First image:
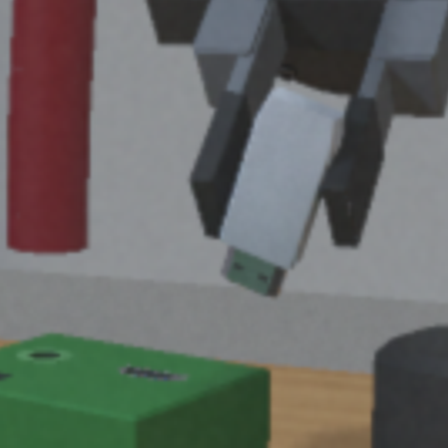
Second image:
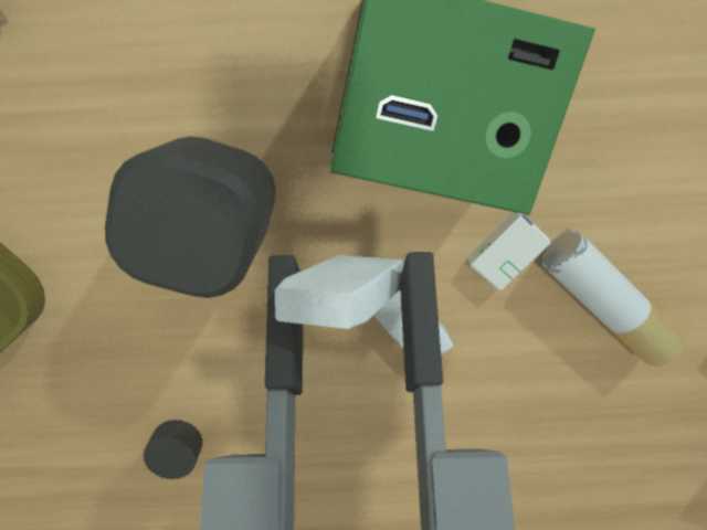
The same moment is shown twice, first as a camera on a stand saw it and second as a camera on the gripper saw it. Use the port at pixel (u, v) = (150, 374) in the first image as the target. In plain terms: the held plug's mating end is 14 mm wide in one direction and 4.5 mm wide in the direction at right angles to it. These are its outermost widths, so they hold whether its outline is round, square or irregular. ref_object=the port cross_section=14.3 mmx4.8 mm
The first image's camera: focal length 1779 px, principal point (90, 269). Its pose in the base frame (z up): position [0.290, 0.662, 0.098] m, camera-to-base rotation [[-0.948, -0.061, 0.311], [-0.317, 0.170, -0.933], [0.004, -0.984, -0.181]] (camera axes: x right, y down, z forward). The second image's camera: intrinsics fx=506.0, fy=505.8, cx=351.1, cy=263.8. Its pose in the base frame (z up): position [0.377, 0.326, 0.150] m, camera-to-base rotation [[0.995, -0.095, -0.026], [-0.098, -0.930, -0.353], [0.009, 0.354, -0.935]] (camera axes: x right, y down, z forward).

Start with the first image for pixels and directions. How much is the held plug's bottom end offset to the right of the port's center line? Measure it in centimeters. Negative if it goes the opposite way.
2.09
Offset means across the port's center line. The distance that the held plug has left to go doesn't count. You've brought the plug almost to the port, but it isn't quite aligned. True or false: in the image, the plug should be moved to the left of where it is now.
True
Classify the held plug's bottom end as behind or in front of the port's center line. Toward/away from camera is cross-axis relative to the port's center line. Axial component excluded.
behind
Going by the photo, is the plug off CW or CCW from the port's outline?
It's off 14° CCW.
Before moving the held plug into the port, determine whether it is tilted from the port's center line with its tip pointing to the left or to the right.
left
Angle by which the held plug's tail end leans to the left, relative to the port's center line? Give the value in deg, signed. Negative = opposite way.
-15
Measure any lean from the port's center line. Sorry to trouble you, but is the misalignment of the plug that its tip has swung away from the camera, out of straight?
Yes
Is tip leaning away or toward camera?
away
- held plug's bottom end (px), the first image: (248, 285)
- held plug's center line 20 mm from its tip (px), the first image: (273, 207)
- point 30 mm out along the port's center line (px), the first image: (152, 231)
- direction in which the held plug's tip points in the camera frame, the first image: [-0.24, 0.86, 0.45]
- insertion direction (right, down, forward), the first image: [0.00, 0.98, 0.18]
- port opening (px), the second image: (407, 112)
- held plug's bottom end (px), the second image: (378, 265)
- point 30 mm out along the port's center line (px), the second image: (424, 122)
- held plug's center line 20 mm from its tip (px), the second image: (355, 280)
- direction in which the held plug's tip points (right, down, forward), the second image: [0.32, -0.17, 0.93]
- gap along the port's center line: 1.27 cm
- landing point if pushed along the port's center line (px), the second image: (375, 250)
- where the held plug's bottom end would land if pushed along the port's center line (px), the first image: (247, 340)
